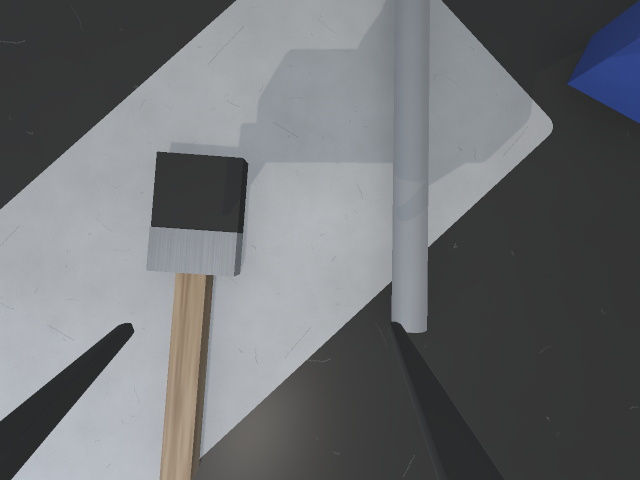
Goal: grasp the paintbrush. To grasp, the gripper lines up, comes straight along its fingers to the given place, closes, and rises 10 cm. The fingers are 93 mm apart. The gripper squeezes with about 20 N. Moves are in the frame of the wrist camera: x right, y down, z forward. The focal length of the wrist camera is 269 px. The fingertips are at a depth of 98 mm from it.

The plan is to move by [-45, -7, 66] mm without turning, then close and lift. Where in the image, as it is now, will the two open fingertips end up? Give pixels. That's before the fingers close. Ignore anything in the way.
[134, 281] and [288, 281]

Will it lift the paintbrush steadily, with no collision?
Yes.

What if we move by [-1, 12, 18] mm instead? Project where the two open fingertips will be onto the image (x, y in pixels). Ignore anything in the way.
[159, 340] and [375, 339]

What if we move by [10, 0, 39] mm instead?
[206, 302] and [389, 301]

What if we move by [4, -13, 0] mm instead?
[143, 291] and [399, 290]

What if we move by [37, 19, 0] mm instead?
[234, 379] and [488, 378]

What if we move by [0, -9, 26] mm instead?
[172, 289] and [374, 288]

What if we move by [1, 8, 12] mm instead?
[157, 338] and [384, 337]

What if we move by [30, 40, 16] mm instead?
[230, 411] and [450, 409]
